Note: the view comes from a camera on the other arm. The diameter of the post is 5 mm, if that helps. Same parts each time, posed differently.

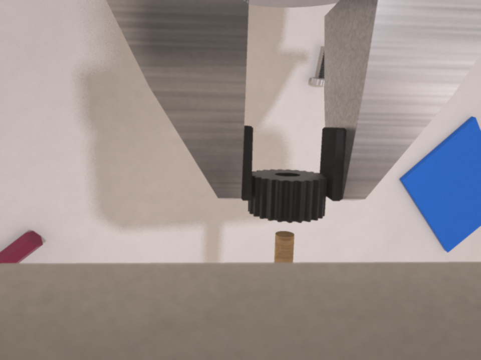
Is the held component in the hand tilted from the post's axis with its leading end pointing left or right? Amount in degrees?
0°

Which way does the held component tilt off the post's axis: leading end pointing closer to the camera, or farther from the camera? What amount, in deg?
0°

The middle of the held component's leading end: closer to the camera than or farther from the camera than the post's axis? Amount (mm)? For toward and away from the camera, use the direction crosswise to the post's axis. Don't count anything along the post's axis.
0.0 mm
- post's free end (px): [284, 234]

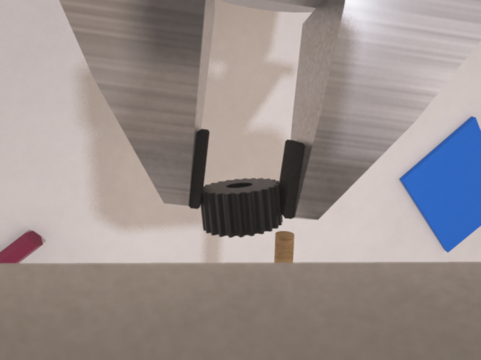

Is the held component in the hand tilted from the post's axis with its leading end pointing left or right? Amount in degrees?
right, 6°

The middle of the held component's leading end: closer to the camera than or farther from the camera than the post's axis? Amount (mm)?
closer, 5.3 mm
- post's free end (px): [284, 234]

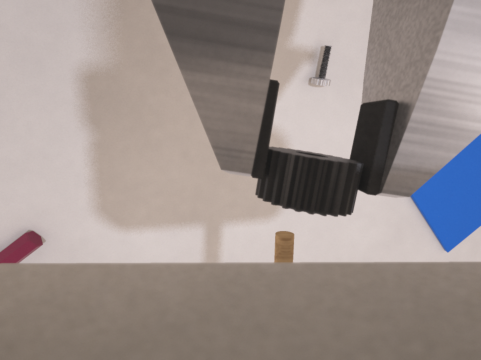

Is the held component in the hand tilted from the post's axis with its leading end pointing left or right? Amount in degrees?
left, 7°

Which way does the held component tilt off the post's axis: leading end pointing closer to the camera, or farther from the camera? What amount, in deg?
closer, 1°

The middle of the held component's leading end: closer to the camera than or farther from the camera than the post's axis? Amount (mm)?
closer, 17.2 mm
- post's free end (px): [284, 234]

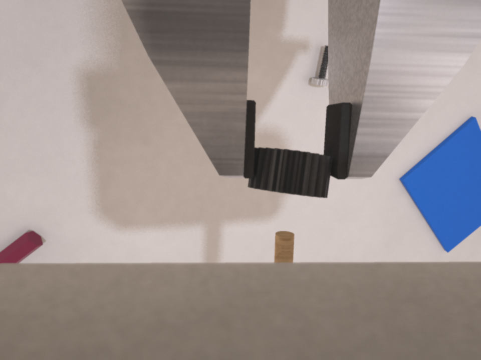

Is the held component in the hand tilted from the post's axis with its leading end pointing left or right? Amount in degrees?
left, 5°

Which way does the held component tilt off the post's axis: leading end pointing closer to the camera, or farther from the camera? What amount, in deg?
closer, 10°

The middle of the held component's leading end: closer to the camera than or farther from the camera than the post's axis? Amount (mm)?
closer, 2.6 mm
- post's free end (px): [284, 234]

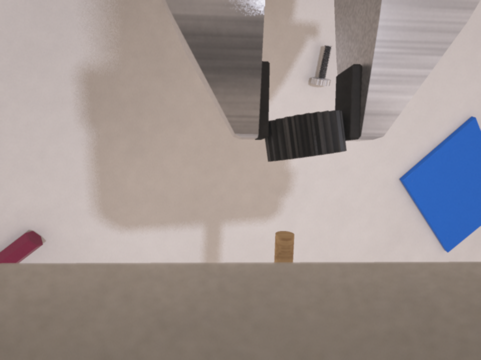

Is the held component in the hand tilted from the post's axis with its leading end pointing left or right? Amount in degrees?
right, 10°

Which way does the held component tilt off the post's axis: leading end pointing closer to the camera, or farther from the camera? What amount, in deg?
closer, 4°

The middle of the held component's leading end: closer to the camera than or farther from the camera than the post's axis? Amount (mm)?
farther, 1.5 mm
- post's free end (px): [284, 234]

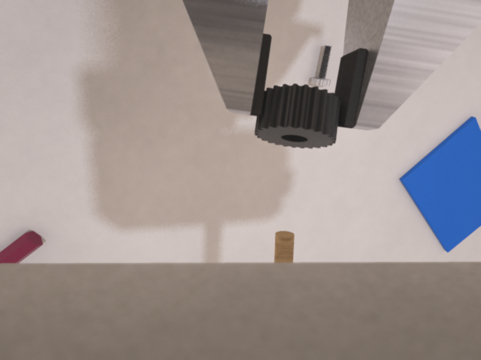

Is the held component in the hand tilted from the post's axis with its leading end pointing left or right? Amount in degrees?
left, 5°

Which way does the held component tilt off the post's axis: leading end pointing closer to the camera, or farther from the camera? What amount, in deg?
closer, 17°

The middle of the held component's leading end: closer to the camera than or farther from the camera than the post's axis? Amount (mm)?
closer, 1.8 mm
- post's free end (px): [284, 234]

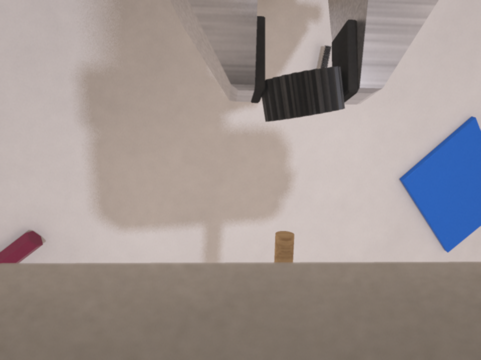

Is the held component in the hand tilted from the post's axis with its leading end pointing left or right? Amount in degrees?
right, 10°

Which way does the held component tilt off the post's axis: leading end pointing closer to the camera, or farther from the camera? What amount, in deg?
farther, 3°

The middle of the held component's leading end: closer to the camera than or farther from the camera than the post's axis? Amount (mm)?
farther, 2.0 mm
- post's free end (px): [284, 234]

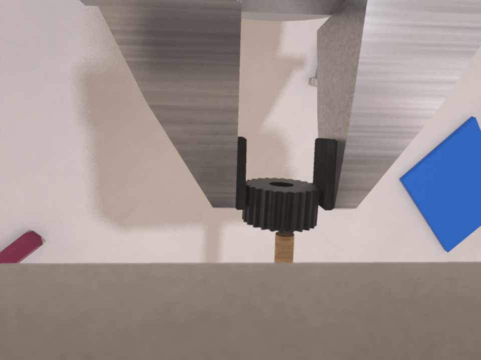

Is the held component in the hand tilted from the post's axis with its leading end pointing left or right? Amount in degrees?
left, 1°

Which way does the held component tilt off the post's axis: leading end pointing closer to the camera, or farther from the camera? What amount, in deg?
0°

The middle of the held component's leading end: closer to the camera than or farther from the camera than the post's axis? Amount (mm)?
farther, 1.5 mm
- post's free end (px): [284, 234]
